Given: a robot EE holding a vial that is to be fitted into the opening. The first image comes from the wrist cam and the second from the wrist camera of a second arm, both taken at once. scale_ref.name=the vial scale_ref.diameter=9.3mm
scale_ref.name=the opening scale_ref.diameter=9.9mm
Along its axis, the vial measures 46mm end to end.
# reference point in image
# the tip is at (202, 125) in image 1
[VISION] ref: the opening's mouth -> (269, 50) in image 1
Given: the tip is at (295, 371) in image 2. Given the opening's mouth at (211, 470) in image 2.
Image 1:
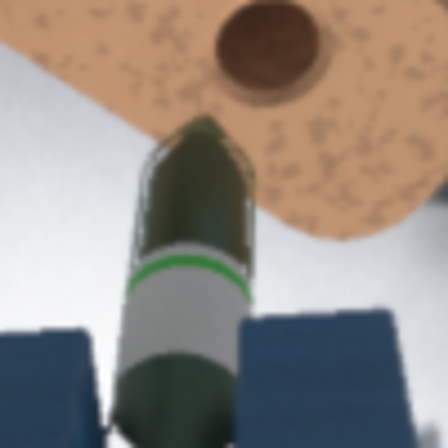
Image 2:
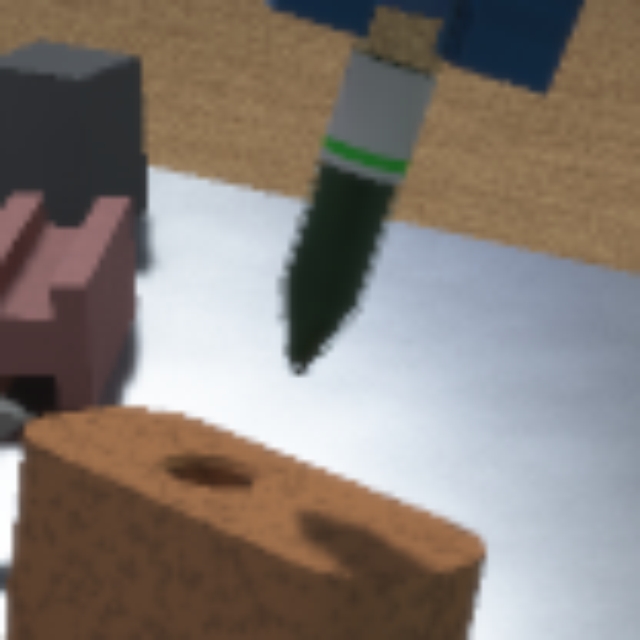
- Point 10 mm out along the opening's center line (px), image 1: (286, 106)
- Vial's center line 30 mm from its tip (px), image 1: (183, 363)
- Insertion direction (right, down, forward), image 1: [-0.15, -0.36, 0.92]
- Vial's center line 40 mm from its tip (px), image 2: (412, 11)
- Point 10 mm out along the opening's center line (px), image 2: (223, 385)
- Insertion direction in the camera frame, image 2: [-0.14, 0.94, 0.32]
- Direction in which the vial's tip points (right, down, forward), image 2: [-0.29, 0.91, 0.30]
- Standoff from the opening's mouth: 0.0129 m
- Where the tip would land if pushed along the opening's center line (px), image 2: (278, 482)
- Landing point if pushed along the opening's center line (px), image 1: (187, 51)
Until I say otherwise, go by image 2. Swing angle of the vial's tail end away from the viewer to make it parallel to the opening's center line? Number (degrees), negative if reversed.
-1
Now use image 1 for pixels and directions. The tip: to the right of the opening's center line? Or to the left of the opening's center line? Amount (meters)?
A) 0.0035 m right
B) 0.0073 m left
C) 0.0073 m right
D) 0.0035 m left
B
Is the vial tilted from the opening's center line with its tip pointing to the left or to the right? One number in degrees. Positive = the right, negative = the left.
9
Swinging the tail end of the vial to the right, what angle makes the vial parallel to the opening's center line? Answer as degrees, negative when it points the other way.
9
